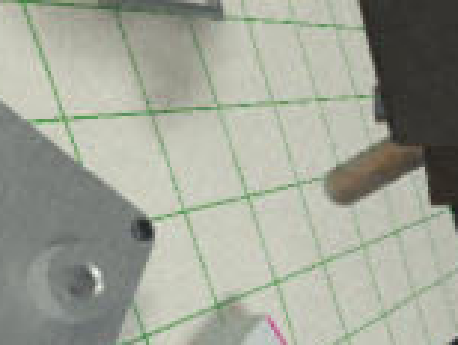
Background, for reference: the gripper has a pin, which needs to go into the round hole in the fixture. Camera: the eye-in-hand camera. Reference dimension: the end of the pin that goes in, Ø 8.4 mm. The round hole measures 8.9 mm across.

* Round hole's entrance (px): [83, 280]
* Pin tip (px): [329, 194]
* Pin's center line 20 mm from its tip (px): [404, 151]
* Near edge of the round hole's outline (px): [68, 284]
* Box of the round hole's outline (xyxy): [67, 263, 99, 298]
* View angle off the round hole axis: 39 degrees
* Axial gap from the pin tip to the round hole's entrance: 76 mm
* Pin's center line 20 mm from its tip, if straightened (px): [411, 171]
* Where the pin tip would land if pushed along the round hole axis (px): [80, 263]
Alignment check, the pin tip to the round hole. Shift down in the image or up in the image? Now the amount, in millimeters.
Down, 4 mm
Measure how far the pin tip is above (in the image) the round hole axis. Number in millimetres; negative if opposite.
4
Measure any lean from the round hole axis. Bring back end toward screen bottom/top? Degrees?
Toward screen bottom, 12°
